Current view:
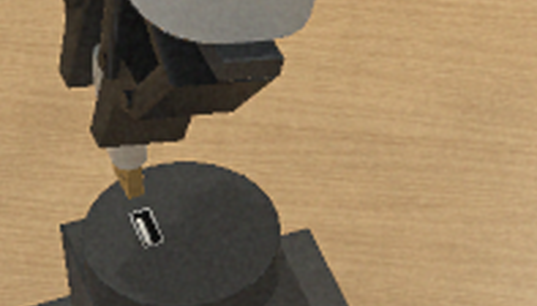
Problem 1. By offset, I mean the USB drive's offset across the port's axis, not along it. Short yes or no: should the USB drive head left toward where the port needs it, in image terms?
No
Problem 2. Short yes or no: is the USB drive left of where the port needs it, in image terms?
Yes
